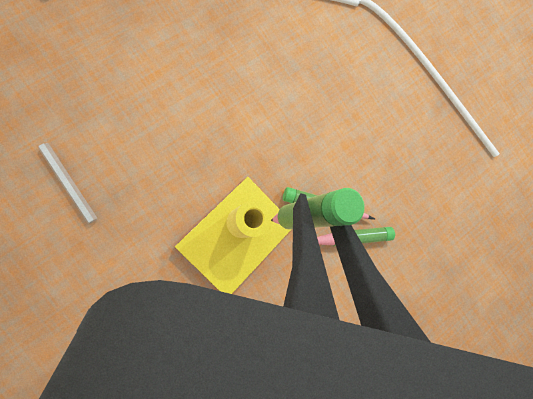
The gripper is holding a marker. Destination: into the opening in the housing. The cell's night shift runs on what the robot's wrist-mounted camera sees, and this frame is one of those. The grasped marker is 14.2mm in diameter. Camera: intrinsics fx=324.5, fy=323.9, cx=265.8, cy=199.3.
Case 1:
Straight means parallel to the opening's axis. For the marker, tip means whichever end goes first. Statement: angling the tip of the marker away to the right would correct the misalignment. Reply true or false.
true
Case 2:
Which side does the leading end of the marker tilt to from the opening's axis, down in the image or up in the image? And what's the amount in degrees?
Up, 1°
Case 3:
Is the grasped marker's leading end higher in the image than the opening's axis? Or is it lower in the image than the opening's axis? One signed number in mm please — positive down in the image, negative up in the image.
3.8
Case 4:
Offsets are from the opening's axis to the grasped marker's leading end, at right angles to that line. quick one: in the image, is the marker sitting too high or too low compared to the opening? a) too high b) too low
b
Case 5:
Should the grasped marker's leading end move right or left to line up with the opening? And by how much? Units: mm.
Left, 3.9 mm
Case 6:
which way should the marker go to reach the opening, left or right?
left
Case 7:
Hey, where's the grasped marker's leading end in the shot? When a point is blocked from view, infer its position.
(271, 220)
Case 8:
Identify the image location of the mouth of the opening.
(253, 218)
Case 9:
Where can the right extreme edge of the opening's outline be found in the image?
(263, 218)
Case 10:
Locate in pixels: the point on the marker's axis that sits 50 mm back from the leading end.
(300, 214)
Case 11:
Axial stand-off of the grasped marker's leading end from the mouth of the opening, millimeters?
Hard to tell when looking along the axis: probably 23 to 49 mm. A side view would settle it.
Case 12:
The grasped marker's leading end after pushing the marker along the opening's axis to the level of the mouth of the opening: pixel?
(258, 223)
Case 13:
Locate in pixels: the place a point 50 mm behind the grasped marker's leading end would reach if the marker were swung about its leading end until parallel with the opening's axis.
(297, 213)
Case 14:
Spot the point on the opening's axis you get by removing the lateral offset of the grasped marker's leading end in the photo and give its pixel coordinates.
(266, 214)
